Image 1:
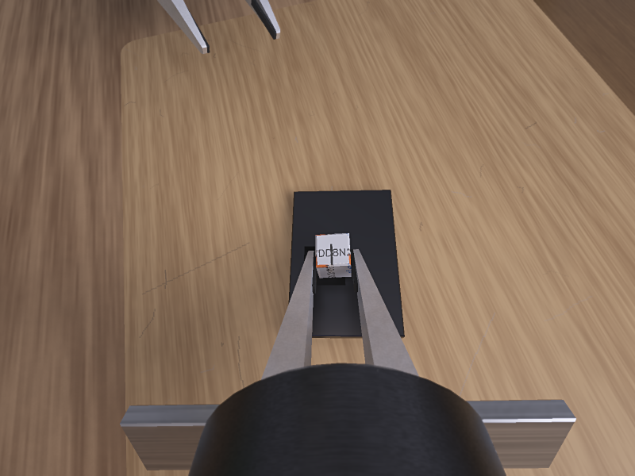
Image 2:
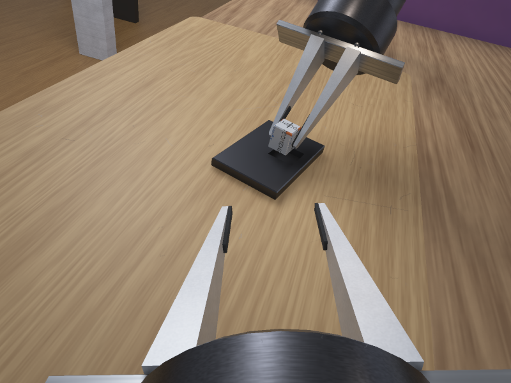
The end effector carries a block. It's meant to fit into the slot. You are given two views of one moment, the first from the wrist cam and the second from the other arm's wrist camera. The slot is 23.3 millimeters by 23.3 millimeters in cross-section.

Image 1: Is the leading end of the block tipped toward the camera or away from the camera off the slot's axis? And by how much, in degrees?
Away, 1°
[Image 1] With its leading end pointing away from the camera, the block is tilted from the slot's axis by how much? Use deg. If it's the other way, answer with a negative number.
1
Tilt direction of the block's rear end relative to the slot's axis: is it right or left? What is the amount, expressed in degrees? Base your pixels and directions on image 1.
Left, 3°
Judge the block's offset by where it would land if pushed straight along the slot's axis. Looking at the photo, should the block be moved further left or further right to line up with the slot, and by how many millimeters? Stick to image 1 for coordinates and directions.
Further left, 5.9 mm
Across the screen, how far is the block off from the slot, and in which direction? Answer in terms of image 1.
5.9 mm to the right
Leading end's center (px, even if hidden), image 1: [334, 262]
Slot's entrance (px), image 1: [324, 265]
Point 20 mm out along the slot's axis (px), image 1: [323, 252]
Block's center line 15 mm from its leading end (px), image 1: [333, 253]
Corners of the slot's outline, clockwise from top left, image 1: [304, 246], [344, 245], [345, 285], [303, 285]
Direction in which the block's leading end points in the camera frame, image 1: [0.10, 0.38, 0.92]
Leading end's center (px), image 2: [281, 147]
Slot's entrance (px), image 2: [286, 153]
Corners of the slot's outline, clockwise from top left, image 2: [267, 153], [281, 142], [304, 154], [291, 165]
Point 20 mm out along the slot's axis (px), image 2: [291, 133]
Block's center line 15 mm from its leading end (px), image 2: [285, 132]
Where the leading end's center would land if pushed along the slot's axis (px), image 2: [280, 151]
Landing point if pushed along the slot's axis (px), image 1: [334, 264]
